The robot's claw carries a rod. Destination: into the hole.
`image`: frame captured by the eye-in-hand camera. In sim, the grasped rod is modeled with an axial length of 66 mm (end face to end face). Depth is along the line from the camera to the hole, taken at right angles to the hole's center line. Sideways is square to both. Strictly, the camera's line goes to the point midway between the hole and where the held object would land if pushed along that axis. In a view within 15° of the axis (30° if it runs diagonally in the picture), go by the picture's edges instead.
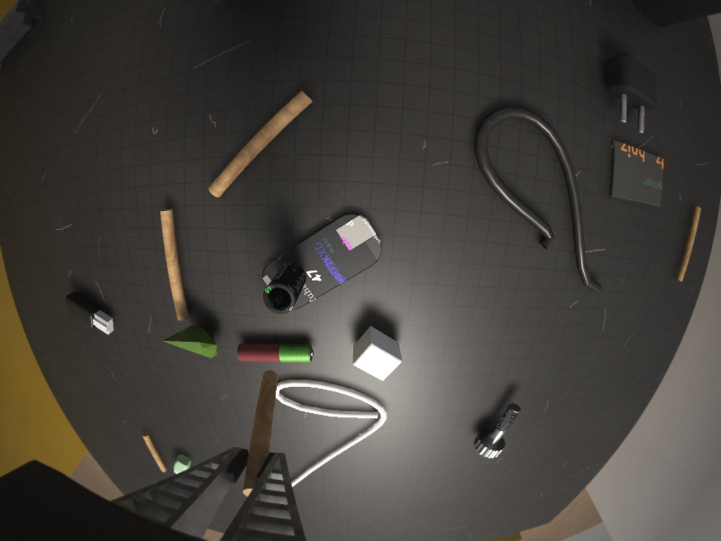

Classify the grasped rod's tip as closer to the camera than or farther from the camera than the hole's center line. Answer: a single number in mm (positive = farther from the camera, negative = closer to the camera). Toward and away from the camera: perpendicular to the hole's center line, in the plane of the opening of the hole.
40.9

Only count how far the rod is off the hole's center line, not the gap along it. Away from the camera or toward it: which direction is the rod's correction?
Toward the camera.
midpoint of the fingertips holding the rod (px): (259, 456)
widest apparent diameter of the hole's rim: 24 px
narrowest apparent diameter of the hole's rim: 20 px

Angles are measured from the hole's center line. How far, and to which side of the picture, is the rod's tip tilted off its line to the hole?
7° to the left

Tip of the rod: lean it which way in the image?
Right
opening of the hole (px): (278, 299)
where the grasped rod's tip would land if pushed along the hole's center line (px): (271, 373)
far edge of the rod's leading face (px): (268, 381)
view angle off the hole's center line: 29°
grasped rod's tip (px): (270, 376)
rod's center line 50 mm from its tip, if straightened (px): (240, 456)
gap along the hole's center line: 1.9 mm
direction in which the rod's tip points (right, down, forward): [-0.14, -0.33, 0.93]
